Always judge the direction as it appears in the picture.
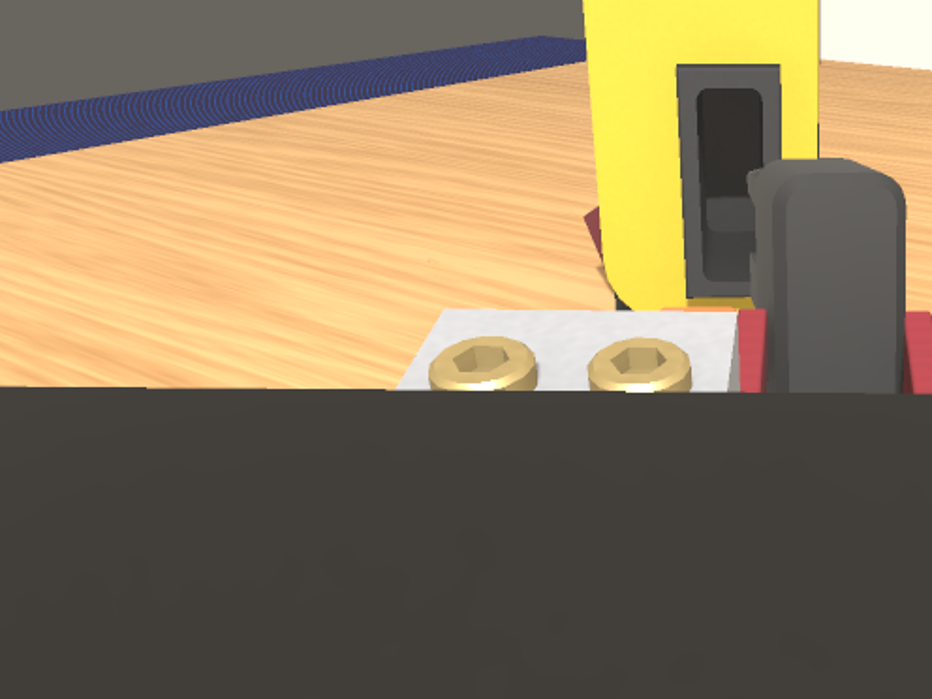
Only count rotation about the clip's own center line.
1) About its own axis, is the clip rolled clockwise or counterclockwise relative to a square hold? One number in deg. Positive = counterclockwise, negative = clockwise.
1
